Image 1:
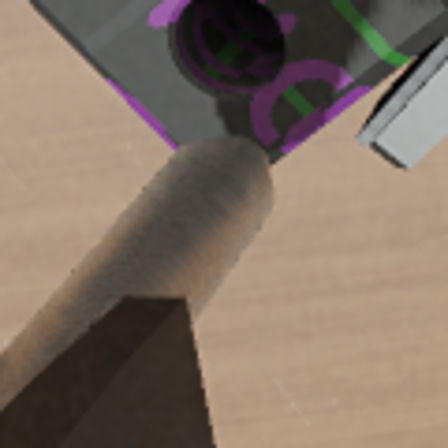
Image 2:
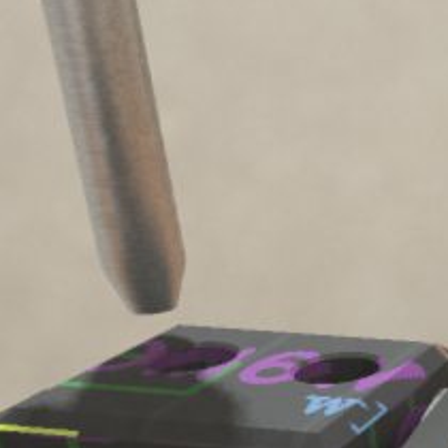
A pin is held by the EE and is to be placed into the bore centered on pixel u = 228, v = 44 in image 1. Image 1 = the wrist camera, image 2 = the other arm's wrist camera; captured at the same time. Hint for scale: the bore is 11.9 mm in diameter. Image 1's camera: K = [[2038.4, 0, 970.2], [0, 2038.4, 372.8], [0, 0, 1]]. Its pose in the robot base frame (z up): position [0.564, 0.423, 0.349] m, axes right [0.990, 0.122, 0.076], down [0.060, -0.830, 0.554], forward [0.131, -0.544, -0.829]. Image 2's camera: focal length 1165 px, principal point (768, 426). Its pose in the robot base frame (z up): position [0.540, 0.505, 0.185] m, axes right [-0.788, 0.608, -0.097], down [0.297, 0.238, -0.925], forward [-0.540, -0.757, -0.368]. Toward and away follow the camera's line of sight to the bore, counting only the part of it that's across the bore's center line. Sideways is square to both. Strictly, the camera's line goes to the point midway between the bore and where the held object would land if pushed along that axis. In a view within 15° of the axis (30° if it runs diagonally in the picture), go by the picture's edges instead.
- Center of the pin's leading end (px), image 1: (238, 163)
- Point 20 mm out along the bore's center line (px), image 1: (169, 110)
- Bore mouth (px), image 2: (192, 356)
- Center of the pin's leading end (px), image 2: (153, 307)
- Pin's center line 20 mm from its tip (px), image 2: (125, 175)
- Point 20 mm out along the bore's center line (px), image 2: (165, 222)
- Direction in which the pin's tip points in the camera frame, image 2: [-0.01, 0.92, 0.40]
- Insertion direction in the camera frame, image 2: [-0.01, 0.92, 0.40]
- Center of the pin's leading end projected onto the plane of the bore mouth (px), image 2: (159, 337)
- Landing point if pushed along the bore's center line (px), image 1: (251, 147)
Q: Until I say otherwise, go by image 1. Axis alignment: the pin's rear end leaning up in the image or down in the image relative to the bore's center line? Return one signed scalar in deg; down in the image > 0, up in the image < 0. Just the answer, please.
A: 0
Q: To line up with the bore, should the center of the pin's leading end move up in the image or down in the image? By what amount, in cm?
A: 1.2 cm up
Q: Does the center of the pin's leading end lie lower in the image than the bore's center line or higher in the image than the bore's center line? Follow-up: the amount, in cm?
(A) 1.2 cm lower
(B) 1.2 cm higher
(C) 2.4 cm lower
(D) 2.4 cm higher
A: A
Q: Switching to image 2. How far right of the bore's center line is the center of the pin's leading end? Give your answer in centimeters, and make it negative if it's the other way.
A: -0.4
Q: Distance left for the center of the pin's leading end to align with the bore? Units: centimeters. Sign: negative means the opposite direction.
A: -0.4
